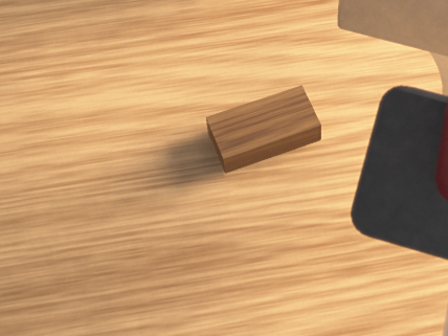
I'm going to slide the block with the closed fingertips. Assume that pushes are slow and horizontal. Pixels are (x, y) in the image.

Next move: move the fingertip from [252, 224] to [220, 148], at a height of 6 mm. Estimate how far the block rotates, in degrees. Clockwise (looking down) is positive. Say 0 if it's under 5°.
28
